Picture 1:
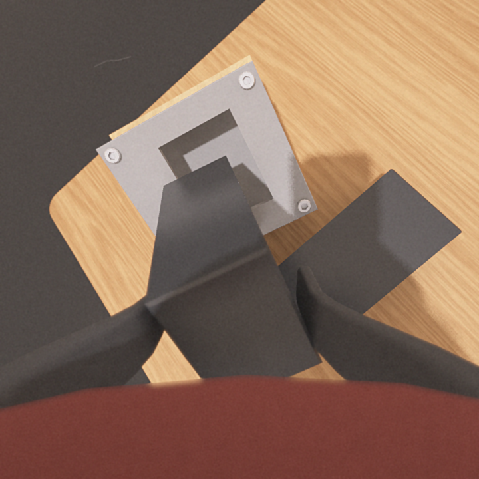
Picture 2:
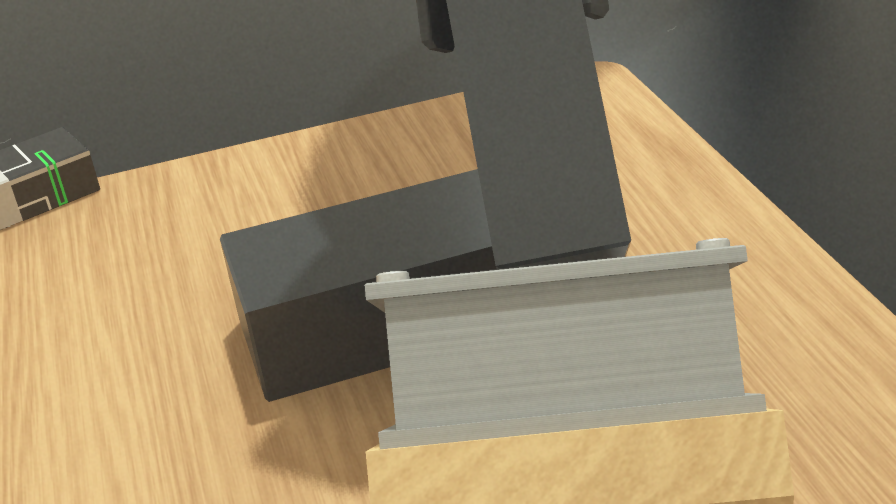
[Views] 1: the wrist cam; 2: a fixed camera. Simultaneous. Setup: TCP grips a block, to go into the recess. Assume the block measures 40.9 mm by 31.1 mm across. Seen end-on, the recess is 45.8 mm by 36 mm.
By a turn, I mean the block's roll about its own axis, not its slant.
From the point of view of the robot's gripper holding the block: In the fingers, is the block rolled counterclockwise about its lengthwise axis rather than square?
Yes
